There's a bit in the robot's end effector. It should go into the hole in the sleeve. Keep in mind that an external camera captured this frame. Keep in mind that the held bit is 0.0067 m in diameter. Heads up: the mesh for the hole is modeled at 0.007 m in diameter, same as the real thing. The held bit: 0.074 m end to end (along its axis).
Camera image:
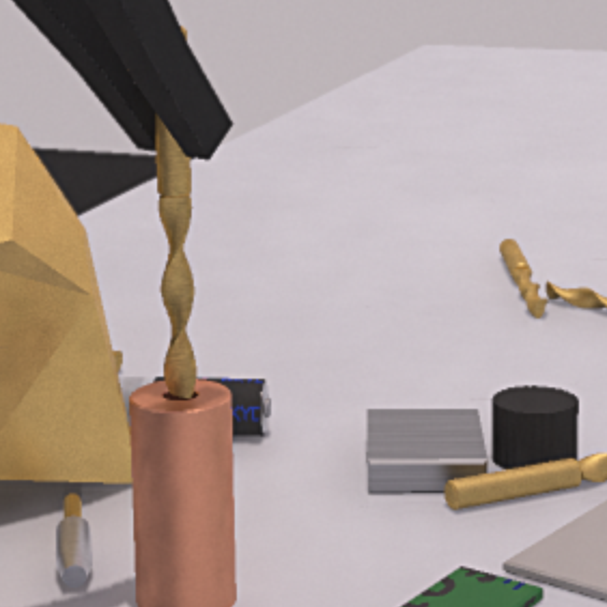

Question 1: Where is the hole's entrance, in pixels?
(180, 394)
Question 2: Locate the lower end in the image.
(180, 393)
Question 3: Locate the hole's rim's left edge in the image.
(162, 395)
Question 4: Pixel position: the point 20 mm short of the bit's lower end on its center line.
(177, 297)
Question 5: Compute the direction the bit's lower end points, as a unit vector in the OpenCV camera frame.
[0.02, 0.99, 0.17]
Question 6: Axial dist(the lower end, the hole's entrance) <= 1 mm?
yes
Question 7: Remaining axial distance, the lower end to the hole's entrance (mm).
0 mm
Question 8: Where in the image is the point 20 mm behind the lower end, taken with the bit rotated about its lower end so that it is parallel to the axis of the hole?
(177, 297)
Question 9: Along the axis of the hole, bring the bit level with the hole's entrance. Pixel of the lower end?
(180, 394)
